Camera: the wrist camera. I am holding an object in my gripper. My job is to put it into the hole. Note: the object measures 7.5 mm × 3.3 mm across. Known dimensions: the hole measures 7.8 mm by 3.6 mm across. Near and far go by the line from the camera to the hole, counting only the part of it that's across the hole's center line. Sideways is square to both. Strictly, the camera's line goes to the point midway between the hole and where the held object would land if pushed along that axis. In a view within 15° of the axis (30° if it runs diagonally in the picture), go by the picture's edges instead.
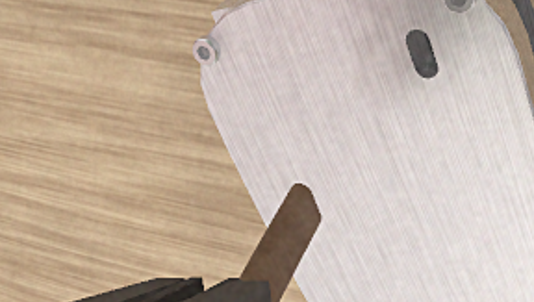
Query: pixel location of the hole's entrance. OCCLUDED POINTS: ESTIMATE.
(422, 54)

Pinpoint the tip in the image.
(306, 203)

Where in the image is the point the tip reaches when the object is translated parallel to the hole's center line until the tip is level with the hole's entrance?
(349, 135)

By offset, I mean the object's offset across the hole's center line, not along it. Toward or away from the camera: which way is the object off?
Away from the camera

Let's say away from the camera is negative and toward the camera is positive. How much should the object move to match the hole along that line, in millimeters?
+20 mm

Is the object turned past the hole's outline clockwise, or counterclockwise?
clockwise

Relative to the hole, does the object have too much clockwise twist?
Yes.

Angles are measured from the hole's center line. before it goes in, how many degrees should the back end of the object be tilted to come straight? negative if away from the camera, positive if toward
+5°

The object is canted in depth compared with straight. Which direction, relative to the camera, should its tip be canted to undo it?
Away from the camera

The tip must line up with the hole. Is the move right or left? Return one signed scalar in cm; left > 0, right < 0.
-0.2

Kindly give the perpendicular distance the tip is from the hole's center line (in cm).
2.0 cm
